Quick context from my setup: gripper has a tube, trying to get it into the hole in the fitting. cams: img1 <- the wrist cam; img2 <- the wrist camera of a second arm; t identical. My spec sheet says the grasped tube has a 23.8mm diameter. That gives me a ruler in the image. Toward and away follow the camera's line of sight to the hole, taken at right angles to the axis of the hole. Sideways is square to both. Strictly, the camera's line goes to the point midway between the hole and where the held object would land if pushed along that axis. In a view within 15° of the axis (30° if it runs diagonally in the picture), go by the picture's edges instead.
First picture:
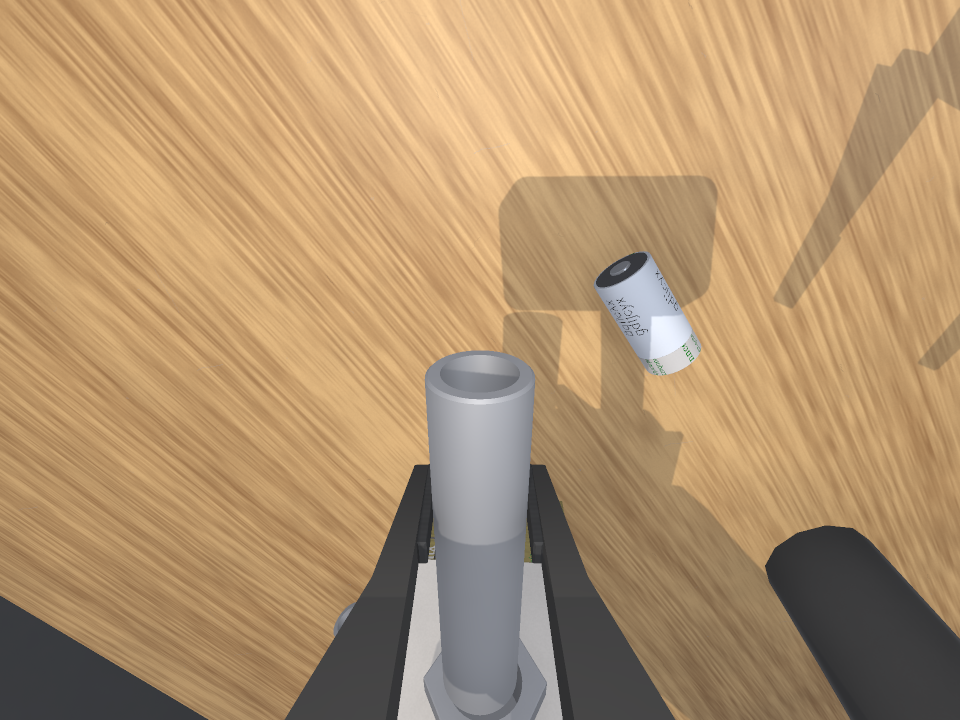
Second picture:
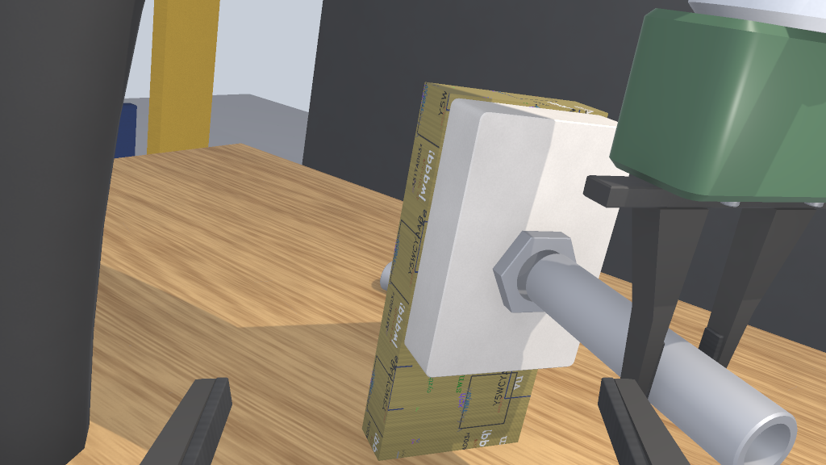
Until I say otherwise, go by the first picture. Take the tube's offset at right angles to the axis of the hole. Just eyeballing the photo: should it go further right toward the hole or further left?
It should go further right.
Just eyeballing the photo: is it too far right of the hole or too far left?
It's too far left.
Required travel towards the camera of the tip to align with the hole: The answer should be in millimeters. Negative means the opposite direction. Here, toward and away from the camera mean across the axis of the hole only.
-0.3
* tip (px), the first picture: (480, 673)
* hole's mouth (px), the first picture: (484, 679)
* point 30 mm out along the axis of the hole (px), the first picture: (485, 620)
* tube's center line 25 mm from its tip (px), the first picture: (480, 623)
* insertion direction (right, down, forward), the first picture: [0.00, 0.90, 0.44]
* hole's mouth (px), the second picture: (541, 276)
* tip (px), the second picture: (550, 279)
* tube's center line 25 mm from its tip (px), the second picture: (586, 307)
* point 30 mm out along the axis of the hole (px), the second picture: (584, 309)
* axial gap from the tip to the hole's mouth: 4.0 mm
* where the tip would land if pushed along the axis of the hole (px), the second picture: (545, 275)
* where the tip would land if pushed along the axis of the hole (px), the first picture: (480, 680)
